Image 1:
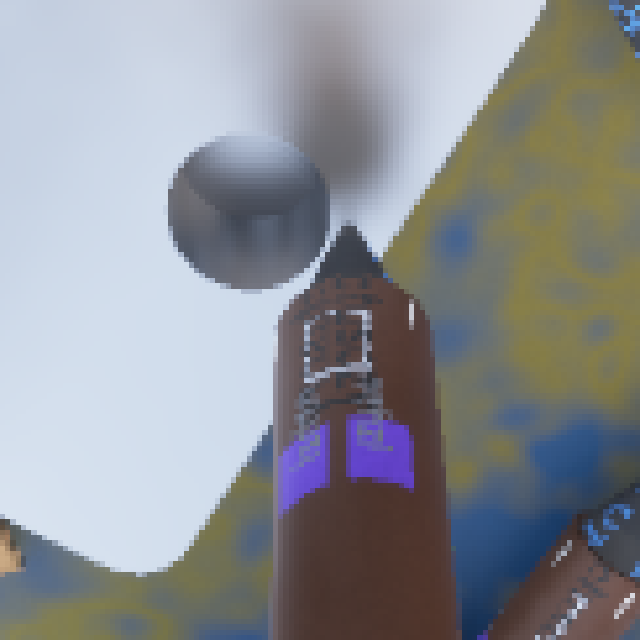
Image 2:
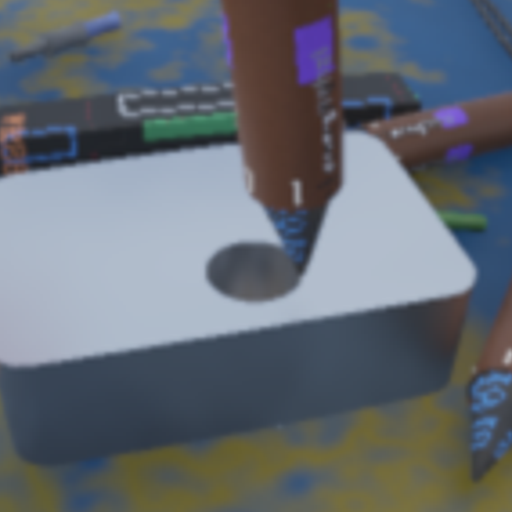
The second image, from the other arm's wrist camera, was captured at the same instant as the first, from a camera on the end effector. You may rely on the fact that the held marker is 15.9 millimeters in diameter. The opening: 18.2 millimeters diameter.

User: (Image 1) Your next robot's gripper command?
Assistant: Tilt the held marker's back end 9° nearer to the camera, pivoting on its leading end. Move the held marker 10.8 mm to the left. Then slide it straight in.
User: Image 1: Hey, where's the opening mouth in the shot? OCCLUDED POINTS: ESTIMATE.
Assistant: [249, 213]
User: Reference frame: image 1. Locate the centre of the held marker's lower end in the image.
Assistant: [348, 228]
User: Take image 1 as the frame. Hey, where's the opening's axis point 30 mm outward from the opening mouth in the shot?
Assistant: [244, 335]
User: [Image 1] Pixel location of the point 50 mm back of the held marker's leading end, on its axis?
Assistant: [361, 535]
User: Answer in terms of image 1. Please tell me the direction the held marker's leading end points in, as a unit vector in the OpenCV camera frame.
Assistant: [-0.03, -0.72, 0.69]
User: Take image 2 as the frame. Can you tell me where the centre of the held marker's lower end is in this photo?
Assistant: [301, 272]
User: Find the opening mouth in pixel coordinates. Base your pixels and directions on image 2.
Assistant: [254, 270]
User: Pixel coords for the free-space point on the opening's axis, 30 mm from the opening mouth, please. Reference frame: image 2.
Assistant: [257, 126]
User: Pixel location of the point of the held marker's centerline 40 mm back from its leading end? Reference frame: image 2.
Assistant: [286, 75]
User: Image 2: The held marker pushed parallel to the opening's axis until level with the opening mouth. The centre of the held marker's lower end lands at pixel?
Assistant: [300, 296]
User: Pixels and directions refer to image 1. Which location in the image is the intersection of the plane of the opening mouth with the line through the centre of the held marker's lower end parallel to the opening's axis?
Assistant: [347, 209]
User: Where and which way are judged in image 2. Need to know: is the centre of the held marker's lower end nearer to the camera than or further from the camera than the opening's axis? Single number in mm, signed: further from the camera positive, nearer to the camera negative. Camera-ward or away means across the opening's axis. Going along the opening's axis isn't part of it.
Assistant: -6.7
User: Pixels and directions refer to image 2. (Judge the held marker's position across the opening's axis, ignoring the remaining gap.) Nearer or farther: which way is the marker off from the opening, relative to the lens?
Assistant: Nearer
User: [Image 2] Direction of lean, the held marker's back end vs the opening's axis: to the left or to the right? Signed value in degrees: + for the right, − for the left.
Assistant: -6
